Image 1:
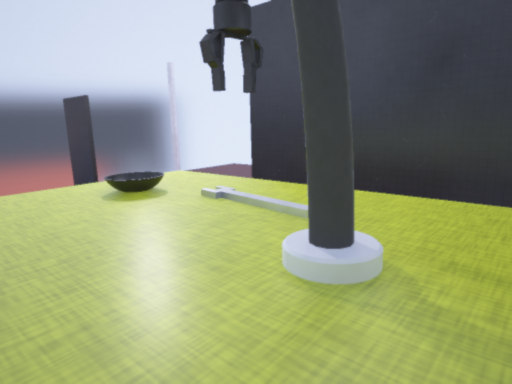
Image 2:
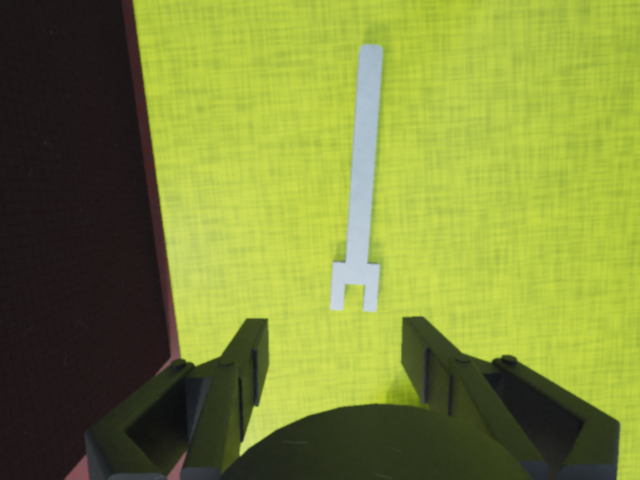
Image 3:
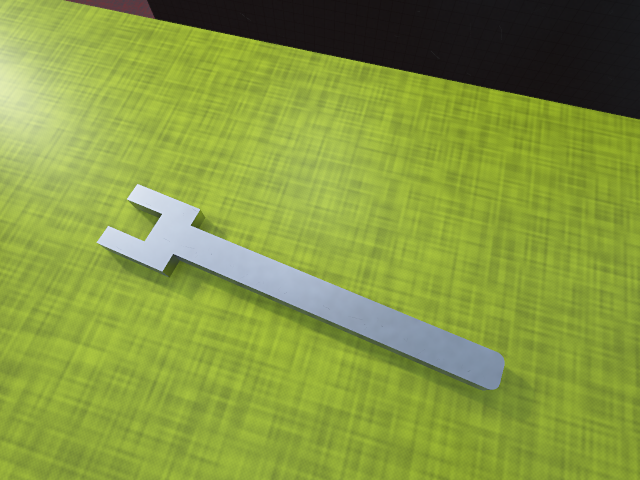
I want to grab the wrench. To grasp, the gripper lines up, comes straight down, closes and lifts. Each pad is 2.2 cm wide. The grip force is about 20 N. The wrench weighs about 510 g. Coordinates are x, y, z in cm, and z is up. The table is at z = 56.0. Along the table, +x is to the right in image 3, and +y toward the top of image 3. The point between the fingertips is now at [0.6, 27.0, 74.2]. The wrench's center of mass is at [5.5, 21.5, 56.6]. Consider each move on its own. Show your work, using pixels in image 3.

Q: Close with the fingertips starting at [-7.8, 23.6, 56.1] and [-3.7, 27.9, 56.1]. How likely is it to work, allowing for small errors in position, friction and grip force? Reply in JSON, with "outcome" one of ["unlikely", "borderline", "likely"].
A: Open fingertips: [66, 252] and [144, 191]
Their height above the table: 0.1 cm
Way in: a finger hits the wrench at [139, 184].
Answer: {"outcome": "unlikely"}

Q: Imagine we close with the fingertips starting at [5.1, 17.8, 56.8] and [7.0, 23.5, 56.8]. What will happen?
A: Open fingertips: [266, 346] and [304, 250]
Their height above the table: 0.8 cm
Way in: clear.
The fingers overlap it by 0.4 cm from their tips.
Width at the pads: 2.1 cm
Once gripped, the pads press on it head-on.
Weight: about 510 g
Center of mass: [277, 282], 0.9 cm horizontally from the middle of where it's gripped
The pads can hold that.
Answer: It's held firmly, and lifts cleanly.

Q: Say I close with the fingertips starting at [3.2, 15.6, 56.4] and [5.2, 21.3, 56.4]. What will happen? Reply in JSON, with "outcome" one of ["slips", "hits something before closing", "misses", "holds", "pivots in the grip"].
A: Open fingertips: [230, 389] and [272, 287]
Their height above the table: 0.4 cm
Way in: a finger hits the wrench at [288, 289].
Answer: {"outcome": "hits something before closing"}

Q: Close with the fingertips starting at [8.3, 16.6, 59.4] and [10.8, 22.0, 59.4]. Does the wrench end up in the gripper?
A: Open fingertips: [324, 365] and [371, 258]
Their height above the table: 3.4 cm
Way in: clear.
Between the pads: nothing. They close 2.2 cm short of it.
Answer: No

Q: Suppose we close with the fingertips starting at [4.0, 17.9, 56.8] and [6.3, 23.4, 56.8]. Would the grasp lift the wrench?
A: Open fingertips: [246, 344] and [292, 251]
Their height above the table: 0.8 cm
Way in: clear.
The fingers overlap it by 0.4 cm from their tips.
Width at the pads: 1.9 cm
Once gripped, the pads press on it head-on.
Weight: about 510 g
Center of mass: [277, 282], 0.1 cm horizontally from the middle of where it's gripped
The pads can hold that.
Answer: Yes
